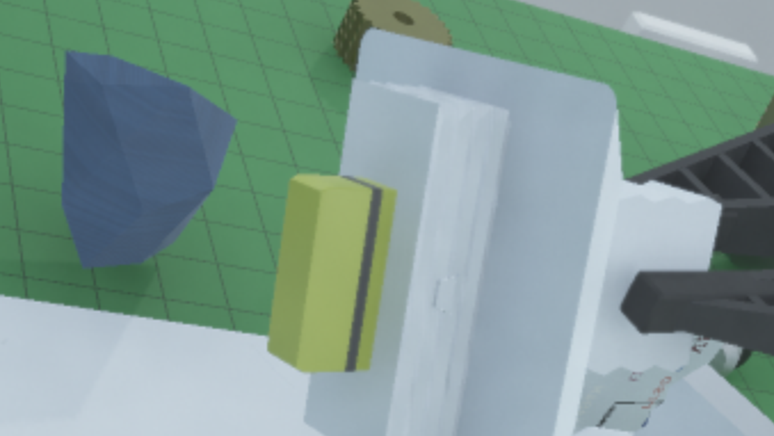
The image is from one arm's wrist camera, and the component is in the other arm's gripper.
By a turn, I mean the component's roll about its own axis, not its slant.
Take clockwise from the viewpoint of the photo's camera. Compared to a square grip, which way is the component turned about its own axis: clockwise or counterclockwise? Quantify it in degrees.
22 degrees counterclockwise

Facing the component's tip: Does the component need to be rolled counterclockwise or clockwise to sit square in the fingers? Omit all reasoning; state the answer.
Clockwise

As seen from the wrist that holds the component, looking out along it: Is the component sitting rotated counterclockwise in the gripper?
No

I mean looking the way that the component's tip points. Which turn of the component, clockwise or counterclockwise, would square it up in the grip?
Counterclockwise
